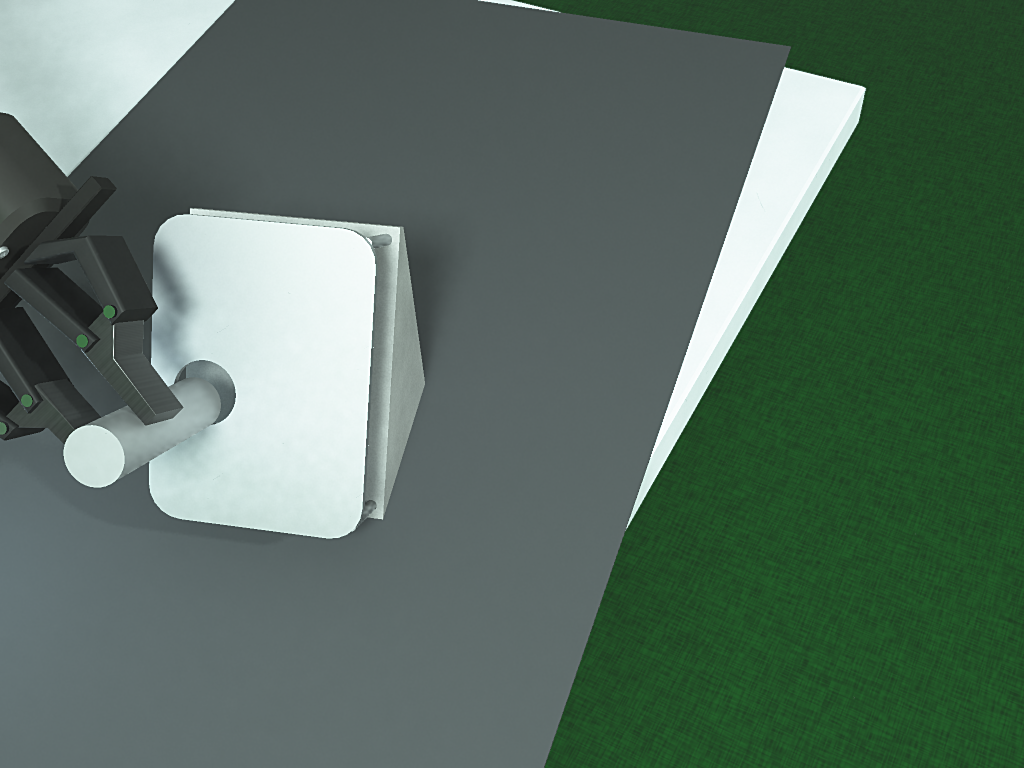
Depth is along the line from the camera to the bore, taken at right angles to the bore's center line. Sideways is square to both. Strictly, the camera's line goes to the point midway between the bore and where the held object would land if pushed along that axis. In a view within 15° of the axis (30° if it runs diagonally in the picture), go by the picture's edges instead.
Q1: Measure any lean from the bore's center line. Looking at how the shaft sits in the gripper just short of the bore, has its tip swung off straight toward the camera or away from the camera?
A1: Its tip has swung 2° away from the camera.

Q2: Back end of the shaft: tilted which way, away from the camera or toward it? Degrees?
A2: Toward the camera, 2°

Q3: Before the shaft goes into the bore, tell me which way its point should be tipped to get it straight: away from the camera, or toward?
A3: Toward

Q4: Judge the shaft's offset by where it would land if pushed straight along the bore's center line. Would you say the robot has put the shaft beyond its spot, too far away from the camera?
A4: Yes

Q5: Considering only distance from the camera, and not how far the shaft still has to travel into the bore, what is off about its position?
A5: It is too far from the camera

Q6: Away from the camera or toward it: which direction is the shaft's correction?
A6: Toward the camera.

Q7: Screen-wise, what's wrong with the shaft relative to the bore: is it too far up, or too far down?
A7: It's too far down on the screen.

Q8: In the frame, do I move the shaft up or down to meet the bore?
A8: up

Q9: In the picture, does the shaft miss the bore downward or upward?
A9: It misses downward in the picture.
